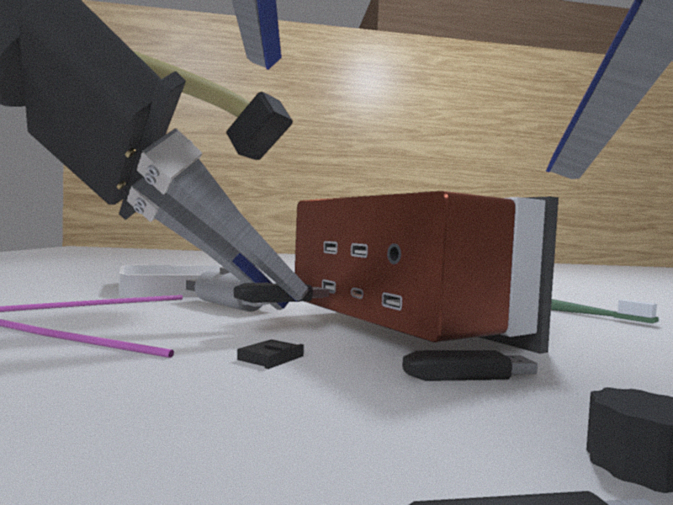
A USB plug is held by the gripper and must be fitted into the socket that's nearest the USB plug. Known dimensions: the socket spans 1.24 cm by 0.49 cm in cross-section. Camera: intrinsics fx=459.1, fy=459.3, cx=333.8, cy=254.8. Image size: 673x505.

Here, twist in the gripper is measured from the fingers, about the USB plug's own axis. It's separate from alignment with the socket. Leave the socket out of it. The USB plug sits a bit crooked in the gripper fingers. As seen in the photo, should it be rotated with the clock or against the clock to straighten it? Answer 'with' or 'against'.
against
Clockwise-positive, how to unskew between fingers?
-20°
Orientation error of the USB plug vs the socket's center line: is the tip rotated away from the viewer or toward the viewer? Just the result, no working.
Away
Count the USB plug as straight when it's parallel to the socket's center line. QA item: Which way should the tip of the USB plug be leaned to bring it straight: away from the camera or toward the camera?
The tip should be leaned 3° toward the camera.
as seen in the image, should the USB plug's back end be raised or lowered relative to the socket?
it should be lowered.
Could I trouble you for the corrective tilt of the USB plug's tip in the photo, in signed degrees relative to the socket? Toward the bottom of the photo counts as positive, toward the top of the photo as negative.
-2°
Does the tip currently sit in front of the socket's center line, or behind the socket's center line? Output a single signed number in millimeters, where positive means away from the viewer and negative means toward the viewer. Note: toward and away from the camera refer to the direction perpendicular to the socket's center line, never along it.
1.2
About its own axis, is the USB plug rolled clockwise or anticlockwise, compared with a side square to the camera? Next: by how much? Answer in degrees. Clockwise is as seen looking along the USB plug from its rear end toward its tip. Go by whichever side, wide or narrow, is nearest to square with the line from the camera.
6° clockwise
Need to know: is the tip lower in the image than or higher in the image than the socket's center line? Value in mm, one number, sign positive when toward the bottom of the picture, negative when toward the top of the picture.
3.2
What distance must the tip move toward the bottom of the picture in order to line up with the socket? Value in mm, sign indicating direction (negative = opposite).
-3.2
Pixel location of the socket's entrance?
(328, 286)
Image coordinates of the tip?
(323, 292)
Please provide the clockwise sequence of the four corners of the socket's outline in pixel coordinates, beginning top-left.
(323, 280), (334, 283), (334, 292), (322, 289)
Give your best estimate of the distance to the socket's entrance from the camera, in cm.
26.4 cm
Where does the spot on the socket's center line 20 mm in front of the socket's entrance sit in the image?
(297, 287)
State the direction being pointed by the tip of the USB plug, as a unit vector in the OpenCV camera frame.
[0.81, 0.04, 0.58]
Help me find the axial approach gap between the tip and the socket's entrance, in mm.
2.9
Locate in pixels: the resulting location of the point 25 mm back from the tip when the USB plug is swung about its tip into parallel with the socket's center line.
(284, 293)
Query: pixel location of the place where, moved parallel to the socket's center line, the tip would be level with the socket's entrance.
(327, 292)
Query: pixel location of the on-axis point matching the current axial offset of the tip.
(324, 286)
